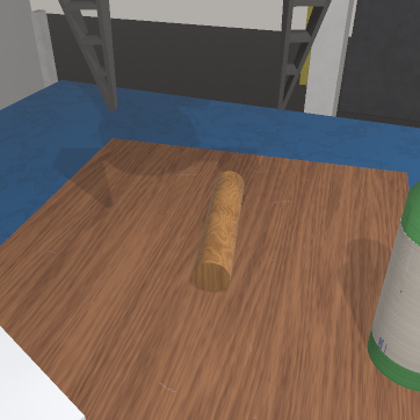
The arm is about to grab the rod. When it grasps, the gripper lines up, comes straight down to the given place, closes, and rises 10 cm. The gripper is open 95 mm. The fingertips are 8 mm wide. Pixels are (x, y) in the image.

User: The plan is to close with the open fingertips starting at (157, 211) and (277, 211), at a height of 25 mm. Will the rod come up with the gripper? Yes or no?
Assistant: No
